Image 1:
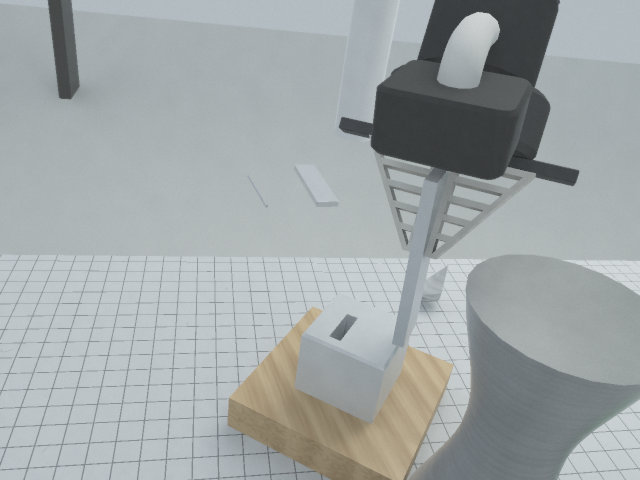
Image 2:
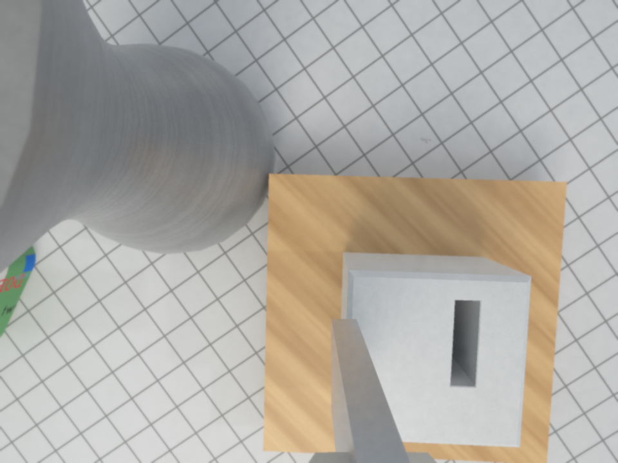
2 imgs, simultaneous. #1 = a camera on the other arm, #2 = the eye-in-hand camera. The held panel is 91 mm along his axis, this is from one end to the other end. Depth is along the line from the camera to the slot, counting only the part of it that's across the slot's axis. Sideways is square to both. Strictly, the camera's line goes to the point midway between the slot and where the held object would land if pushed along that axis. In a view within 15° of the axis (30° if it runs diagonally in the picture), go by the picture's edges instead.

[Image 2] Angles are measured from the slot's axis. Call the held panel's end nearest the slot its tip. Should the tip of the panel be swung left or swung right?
It should be swung right.
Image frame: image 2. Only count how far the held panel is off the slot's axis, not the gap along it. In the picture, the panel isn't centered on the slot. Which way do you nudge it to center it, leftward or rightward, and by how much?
Rightward, 30 mm
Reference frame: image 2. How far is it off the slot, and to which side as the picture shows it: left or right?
30 mm to the left
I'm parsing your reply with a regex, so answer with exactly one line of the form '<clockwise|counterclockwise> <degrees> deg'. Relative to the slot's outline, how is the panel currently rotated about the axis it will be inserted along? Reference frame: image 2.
counterclockwise 2 deg
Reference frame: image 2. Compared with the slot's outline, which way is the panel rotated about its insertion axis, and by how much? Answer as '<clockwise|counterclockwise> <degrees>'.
counterclockwise 2
